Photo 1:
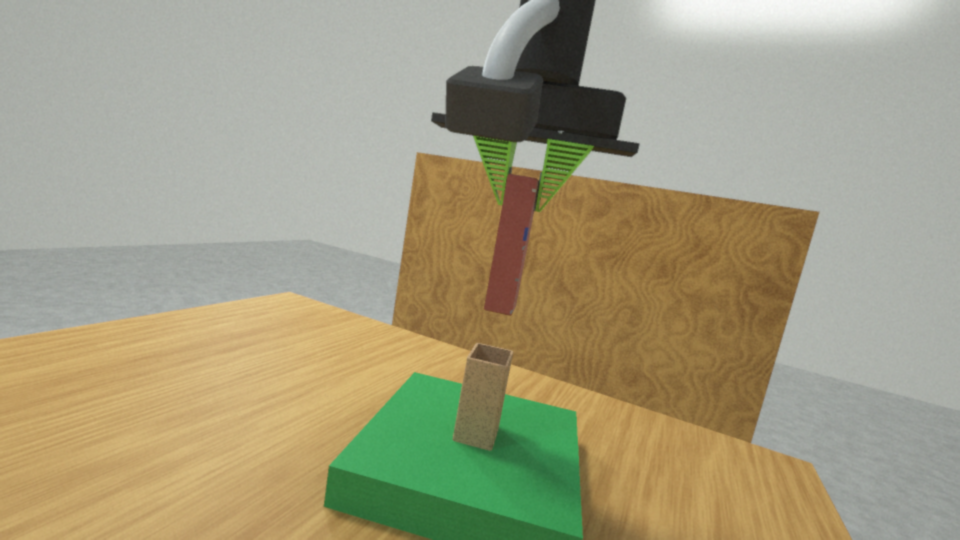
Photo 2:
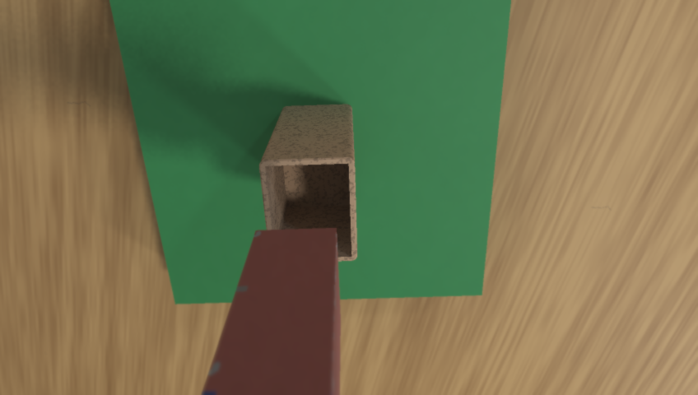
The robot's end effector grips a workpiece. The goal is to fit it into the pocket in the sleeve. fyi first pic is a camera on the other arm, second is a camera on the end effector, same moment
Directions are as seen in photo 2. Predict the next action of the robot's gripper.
It's lined up and straight, so guide it straight in.
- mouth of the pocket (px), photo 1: (491, 354)
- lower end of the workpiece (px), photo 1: (500, 309)
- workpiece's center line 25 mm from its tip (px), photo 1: (506, 272)
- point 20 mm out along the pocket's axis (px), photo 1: (496, 325)
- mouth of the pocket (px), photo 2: (310, 213)
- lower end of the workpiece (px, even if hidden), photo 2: (300, 273)
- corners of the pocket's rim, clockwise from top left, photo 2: (265, 166), (348, 163), (351, 256), (275, 258)
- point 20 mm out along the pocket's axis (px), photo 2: (305, 248)
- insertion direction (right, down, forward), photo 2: [-0.01, -0.43, 0.90]
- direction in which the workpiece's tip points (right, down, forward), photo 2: [-0.01, -0.42, 0.91]
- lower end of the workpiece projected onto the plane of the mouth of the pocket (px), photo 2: (309, 213)
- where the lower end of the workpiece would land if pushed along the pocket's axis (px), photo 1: (491, 354)
